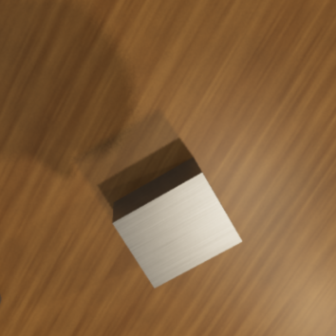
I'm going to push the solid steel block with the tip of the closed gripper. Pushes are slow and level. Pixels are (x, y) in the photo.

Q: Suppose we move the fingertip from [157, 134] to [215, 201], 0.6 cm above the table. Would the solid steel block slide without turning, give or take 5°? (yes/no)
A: no
